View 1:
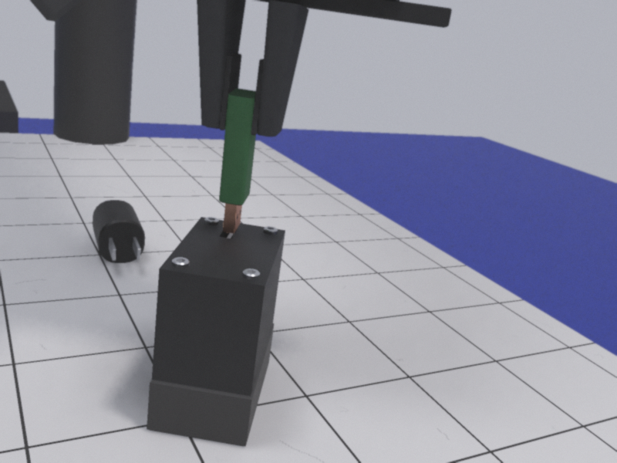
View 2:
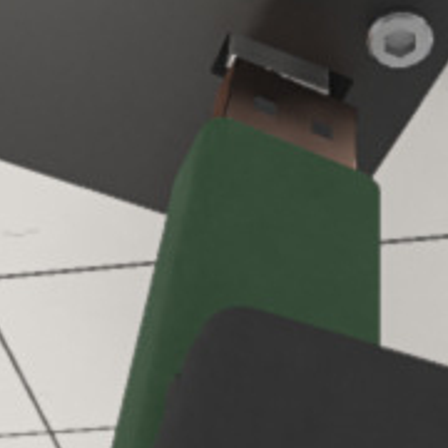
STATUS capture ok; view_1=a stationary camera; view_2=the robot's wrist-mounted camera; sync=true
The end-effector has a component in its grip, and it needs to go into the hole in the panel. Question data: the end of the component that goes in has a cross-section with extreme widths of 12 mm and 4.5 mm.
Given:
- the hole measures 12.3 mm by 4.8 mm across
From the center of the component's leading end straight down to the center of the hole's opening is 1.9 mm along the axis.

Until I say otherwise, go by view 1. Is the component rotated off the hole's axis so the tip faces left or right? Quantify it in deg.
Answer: 0 deg
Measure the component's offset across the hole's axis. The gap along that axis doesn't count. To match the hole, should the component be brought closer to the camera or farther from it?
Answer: Closer
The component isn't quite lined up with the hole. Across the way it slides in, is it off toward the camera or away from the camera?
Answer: away
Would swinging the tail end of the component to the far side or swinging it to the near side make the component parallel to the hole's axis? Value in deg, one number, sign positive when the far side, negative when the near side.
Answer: +3
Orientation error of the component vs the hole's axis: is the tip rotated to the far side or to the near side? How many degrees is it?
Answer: 3 deg to the far side
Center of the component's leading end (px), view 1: x=231, y=227
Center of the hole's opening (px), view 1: x=228, y=232
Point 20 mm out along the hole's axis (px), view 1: x=233, y=182
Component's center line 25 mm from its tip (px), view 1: x=237, y=165
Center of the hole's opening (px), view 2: x=282, y=76
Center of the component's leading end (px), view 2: x=287, y=99
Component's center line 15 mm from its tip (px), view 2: x=274, y=208
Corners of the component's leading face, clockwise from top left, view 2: x=235, y=53, x=358, y=106, x=335, y=141, x=216, y=92
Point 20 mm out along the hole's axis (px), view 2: x=275, y=227
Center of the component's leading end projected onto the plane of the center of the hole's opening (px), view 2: x=287, y=86
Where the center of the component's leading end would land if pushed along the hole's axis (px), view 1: x=231, y=231
